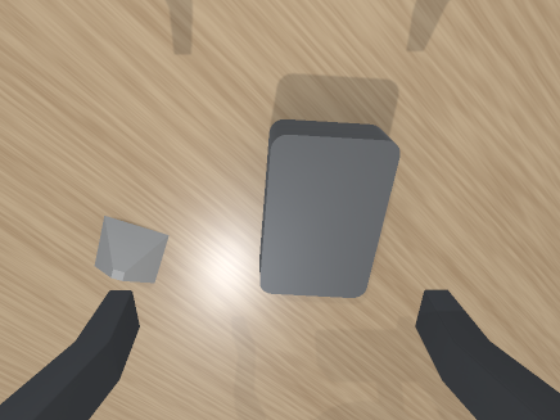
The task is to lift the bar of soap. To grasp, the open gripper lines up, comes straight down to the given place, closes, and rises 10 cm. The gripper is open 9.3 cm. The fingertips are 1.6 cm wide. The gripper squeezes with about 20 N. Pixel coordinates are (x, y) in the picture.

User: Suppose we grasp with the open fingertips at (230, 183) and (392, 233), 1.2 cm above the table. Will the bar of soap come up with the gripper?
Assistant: Yes
